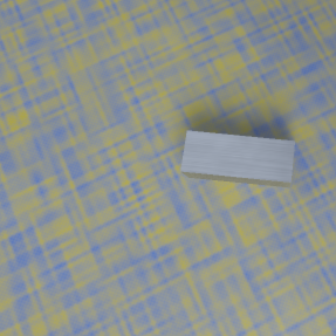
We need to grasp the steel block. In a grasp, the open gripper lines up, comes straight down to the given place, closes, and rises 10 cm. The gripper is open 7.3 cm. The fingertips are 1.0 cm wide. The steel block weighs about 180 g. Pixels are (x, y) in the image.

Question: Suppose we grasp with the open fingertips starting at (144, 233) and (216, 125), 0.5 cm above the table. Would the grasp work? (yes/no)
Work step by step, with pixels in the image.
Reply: Way in: clear.
The fingers overlap it by 1.2 cm from their tips.
They meet a corner or a slope.
That's too steep for friction to hold.
Answer: no
